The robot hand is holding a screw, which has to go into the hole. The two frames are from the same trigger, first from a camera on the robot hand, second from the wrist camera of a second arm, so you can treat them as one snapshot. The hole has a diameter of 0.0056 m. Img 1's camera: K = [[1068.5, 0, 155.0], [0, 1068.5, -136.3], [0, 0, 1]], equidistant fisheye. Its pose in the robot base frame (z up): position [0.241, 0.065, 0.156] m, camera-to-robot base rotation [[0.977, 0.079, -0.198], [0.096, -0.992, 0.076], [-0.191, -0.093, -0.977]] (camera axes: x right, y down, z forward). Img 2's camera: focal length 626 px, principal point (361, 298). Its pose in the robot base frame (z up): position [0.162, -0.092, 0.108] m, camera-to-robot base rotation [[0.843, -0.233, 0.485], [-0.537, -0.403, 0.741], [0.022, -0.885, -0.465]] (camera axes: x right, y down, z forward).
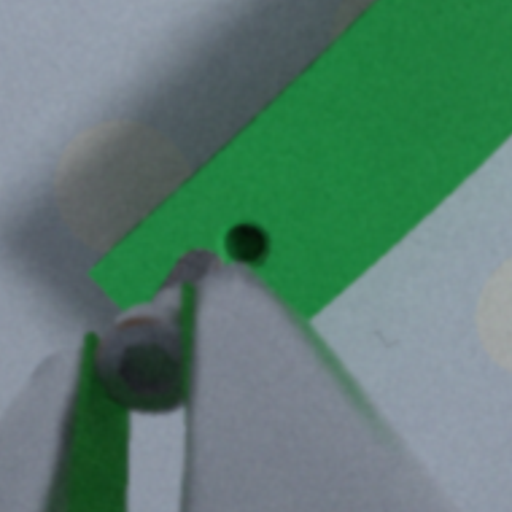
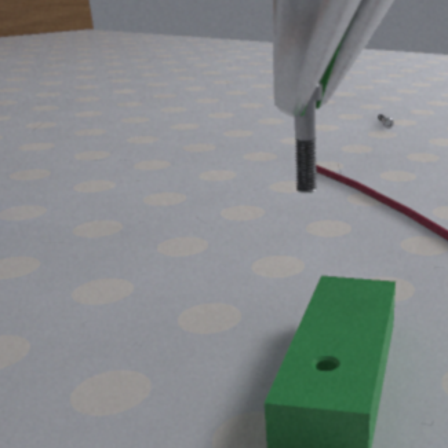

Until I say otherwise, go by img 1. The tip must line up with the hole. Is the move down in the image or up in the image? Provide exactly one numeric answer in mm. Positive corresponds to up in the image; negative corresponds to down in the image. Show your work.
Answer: Tip at (201, 272), hole at (243, 245)
Gap along the axis ≈ 44.1 mm
Pushed straight in, it lands at (251, 179)
Its miss has a component of 65.8 px up in the image
Scale that way ≈ 7.27 px/mm
Offset = 65.8 / 7.27 = 9.1 mm
=> -9.1
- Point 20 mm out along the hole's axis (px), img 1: (224, 289)
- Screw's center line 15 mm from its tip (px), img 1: (172, 324)
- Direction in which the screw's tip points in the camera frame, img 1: [0.19, 0.09, 0.98]
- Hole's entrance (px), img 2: (326, 363)
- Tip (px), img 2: (306, 190)
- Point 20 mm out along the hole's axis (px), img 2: (325, 295)
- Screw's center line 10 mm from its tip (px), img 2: (305, 148)
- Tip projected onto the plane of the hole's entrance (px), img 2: (309, 347)
